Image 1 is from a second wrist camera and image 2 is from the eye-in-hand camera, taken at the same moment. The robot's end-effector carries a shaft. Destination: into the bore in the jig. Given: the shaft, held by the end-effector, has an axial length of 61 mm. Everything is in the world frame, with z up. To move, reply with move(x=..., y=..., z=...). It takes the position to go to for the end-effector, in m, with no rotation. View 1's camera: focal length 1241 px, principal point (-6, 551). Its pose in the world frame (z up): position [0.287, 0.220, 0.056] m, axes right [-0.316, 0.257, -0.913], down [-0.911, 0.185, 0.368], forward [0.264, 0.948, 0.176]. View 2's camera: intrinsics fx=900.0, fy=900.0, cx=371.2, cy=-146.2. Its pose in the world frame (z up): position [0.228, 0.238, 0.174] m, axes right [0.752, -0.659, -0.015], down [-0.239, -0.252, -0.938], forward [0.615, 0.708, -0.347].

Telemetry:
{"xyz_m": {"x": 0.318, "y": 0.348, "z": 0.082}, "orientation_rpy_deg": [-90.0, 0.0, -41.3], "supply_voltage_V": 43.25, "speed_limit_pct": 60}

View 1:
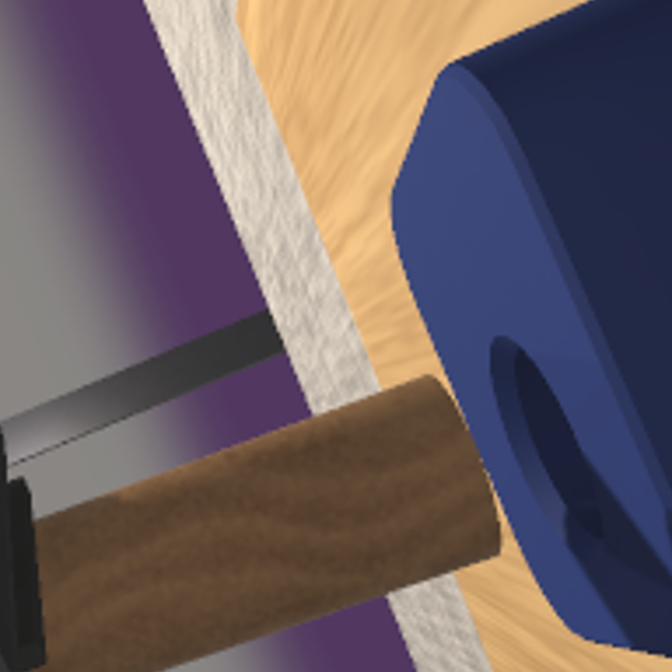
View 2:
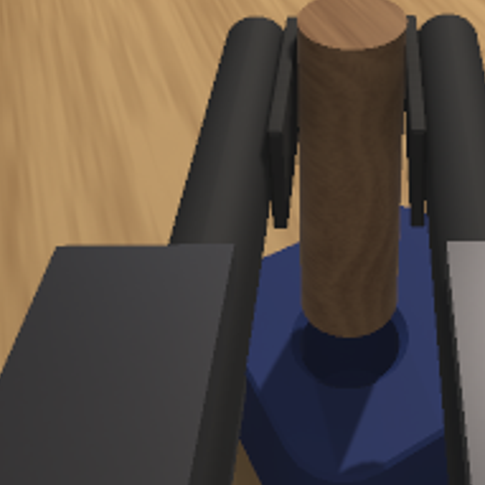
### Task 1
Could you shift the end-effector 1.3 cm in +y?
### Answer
move(x=0.318, y=0.361, z=0.082)

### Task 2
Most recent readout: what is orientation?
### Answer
[-90.0, 0.0, -41.3]

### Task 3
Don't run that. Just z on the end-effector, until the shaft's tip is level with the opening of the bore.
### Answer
move(x=0.318, y=0.348, z=0.075)
